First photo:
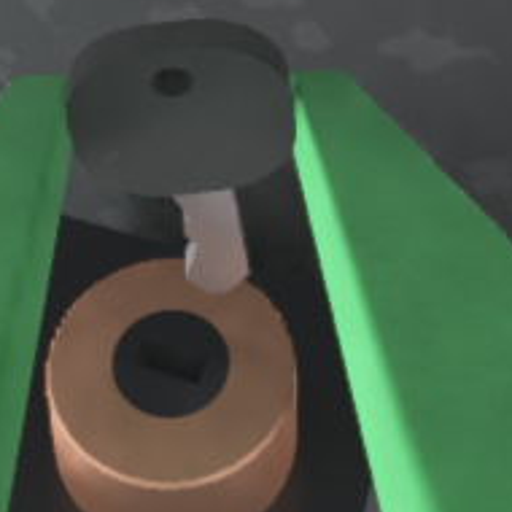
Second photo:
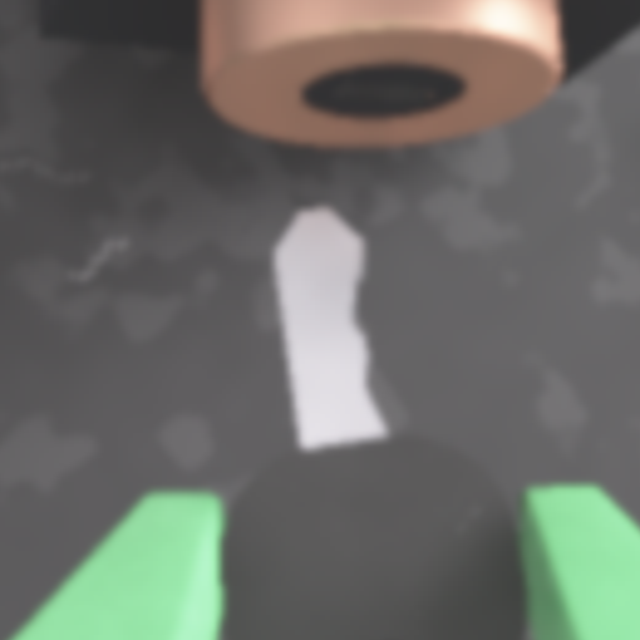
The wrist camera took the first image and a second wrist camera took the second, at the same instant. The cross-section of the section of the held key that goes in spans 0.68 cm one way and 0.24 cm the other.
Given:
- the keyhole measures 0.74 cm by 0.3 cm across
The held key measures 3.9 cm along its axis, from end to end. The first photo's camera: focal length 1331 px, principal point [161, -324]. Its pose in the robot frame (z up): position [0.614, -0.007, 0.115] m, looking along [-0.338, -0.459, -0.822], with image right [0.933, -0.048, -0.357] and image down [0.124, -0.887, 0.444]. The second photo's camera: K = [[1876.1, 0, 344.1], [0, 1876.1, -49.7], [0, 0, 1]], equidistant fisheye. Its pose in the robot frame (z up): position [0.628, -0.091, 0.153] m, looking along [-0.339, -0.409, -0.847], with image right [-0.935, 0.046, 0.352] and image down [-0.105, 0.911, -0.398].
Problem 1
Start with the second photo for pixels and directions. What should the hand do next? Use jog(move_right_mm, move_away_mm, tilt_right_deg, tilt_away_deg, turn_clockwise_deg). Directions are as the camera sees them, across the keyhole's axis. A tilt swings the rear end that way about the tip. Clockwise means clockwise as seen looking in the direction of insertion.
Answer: jog(5.6, -2.9, -6, 7, 21)
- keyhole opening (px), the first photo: [170, 361]
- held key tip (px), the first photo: [219, 281]
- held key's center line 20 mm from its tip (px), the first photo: [194, 167]
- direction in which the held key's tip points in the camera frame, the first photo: [0.15, 0.81, 0.56]
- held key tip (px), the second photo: [314, 216]
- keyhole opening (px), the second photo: [383, 91]
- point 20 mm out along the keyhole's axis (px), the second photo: [397, 350]
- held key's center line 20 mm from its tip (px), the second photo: [353, 469]
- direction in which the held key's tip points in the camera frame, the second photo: [-0.15, -0.84, 0.52]
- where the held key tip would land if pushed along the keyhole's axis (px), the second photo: [310, 107]
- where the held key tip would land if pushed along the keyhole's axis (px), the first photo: [221, 335]
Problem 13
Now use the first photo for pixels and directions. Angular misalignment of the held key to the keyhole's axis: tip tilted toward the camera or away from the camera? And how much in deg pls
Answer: away, 7°
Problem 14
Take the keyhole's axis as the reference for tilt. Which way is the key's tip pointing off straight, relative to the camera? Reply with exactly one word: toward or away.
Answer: away
